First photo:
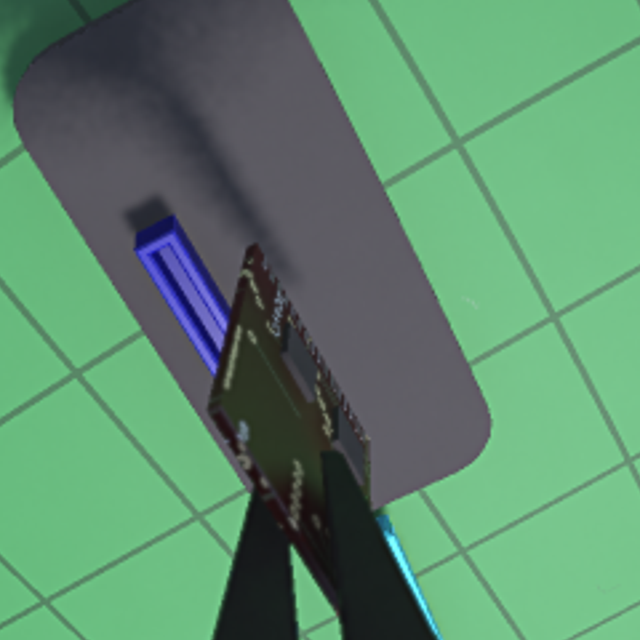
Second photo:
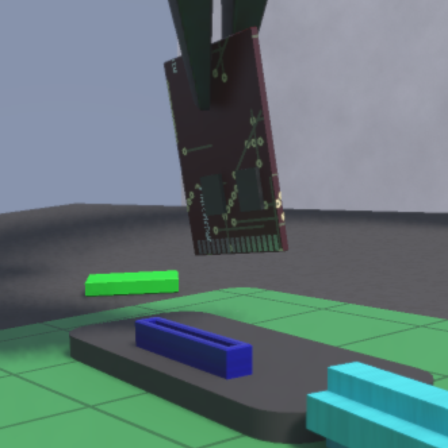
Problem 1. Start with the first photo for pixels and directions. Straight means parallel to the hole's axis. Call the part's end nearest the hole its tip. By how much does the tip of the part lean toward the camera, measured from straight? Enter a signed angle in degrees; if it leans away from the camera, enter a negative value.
-5°

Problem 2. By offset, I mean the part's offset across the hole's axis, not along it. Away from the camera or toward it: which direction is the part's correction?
Away from the camera.

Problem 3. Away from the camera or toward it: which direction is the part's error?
Toward the camera.

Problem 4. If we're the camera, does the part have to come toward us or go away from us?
away from us

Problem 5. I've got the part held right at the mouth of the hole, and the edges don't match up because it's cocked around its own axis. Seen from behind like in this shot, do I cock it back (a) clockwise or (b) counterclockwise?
a

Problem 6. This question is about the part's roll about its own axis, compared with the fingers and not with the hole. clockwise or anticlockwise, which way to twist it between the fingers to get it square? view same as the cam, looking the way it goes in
clockwise

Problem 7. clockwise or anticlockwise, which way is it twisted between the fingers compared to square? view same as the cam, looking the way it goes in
anticlockwise

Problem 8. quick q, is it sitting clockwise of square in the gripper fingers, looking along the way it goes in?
no

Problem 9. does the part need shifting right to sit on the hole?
no

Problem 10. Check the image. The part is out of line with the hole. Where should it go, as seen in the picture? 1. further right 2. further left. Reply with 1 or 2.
2

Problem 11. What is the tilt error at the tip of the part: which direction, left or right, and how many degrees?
Right, 7°

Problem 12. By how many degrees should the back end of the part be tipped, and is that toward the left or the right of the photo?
7°, toward the right.
